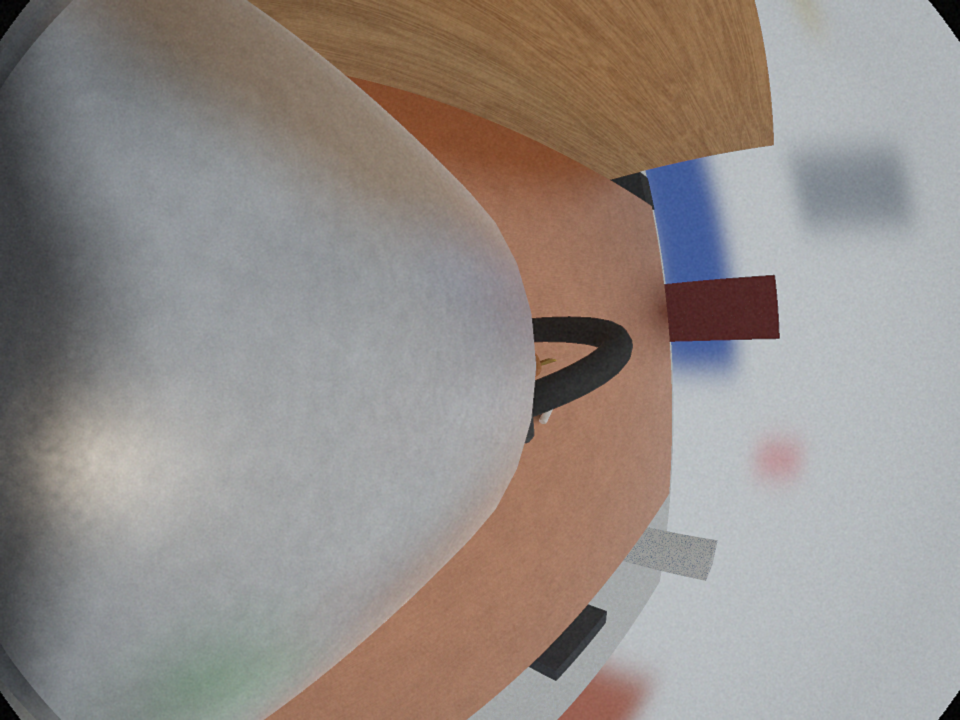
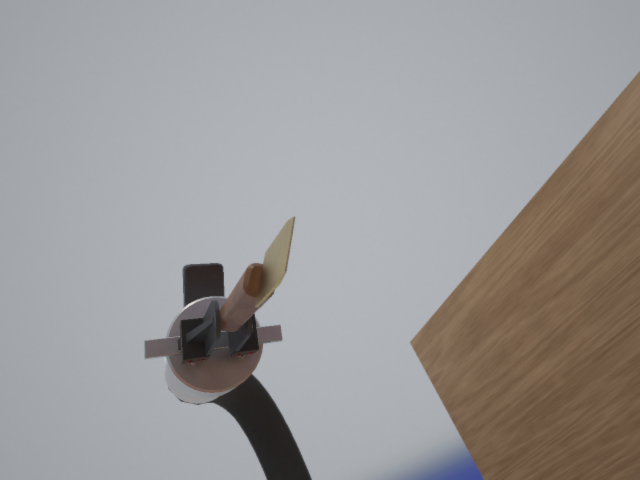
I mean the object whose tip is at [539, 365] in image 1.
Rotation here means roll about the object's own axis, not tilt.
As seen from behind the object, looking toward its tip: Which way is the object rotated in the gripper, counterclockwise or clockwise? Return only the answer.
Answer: counterclockwise

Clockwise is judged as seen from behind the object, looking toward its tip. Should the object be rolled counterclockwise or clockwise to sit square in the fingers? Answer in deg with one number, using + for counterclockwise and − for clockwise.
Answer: -17

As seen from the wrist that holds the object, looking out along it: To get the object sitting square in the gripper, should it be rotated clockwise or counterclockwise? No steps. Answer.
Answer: clockwise

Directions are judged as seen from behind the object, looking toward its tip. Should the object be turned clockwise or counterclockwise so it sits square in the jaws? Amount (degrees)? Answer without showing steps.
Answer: clockwise, 17°
